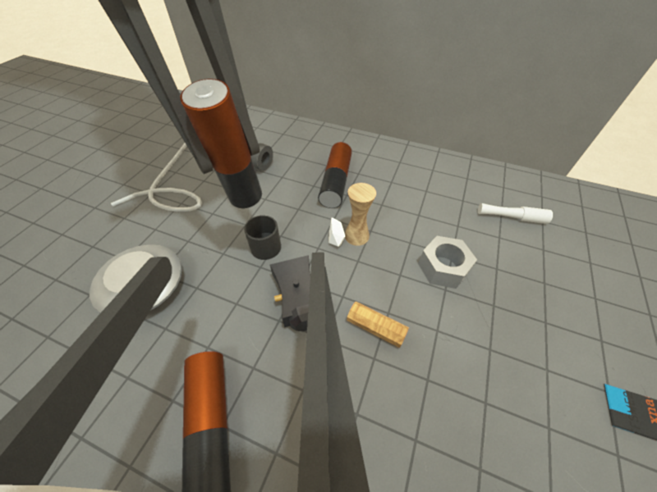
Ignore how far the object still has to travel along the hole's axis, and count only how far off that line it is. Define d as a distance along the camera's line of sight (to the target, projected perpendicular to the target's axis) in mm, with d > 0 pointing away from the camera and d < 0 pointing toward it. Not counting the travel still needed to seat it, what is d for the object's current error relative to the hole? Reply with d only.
-3.2
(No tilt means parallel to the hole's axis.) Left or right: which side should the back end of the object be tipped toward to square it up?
Right
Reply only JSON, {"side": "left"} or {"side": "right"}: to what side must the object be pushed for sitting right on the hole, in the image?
{"side": "right"}
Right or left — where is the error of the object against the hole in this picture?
Left
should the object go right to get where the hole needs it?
yes
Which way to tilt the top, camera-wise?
Away from the camera.
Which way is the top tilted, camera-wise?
Toward the camera.
